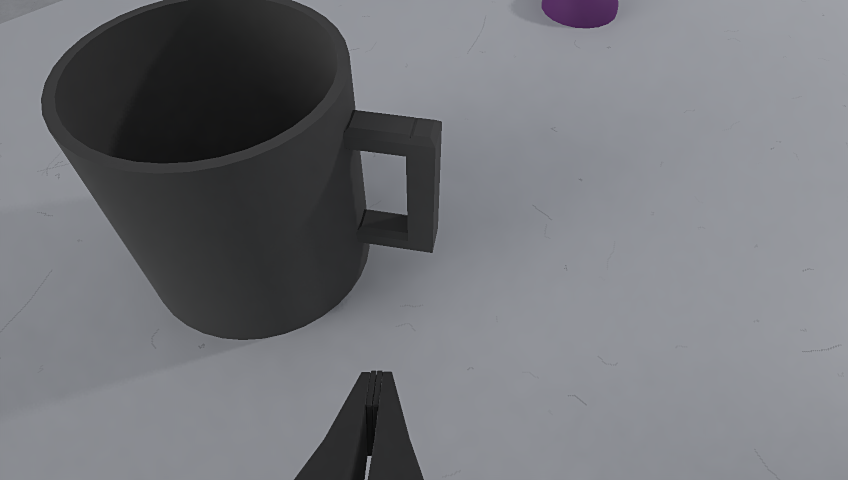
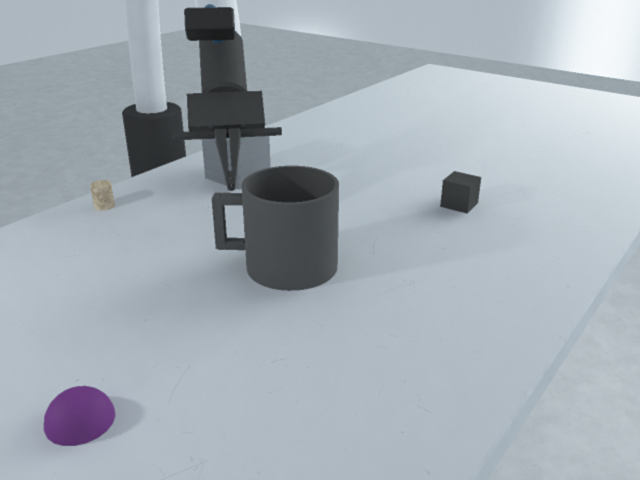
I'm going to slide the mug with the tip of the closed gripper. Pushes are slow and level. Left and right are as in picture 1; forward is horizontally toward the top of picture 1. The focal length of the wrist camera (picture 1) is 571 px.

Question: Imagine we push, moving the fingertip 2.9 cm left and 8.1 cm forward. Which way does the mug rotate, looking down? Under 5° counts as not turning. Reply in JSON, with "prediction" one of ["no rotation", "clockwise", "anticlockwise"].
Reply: {"prediction": "anticlockwise"}

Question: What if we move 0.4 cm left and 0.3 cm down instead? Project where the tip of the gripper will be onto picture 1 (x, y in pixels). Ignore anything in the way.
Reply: [361, 397]

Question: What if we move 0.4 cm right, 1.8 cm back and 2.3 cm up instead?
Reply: [386, 432]

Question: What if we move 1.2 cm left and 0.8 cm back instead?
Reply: [326, 426]

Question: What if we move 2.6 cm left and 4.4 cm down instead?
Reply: [302, 449]

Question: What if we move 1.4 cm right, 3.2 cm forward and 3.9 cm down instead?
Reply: [428, 352]

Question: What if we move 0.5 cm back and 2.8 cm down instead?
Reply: [382, 451]

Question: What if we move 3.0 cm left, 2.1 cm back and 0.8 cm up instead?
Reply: [235, 468]

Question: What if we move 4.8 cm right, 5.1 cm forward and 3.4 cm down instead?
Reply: [525, 296]
